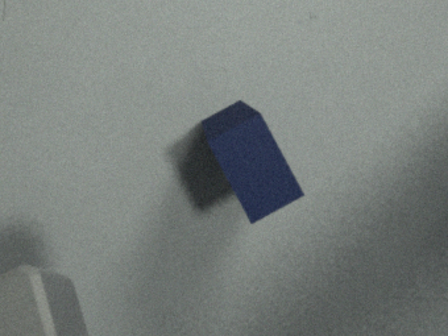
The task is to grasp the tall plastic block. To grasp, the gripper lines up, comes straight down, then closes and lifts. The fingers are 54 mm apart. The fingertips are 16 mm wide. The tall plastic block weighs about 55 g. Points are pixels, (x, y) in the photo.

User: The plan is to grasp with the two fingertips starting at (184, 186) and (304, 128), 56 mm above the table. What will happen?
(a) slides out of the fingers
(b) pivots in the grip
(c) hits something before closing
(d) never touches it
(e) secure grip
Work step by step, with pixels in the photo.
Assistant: Way in: clear.
The fingers overlap it by 26 mm from their tips.
Width at the pads: 22 mm
Once gripped, the pads press on it head-on.
Weight: about 55 g
Center of mass: (244, 152), 1 mm horizontally from the middle of where it's gripped
The pads can hold that.
Answer: e
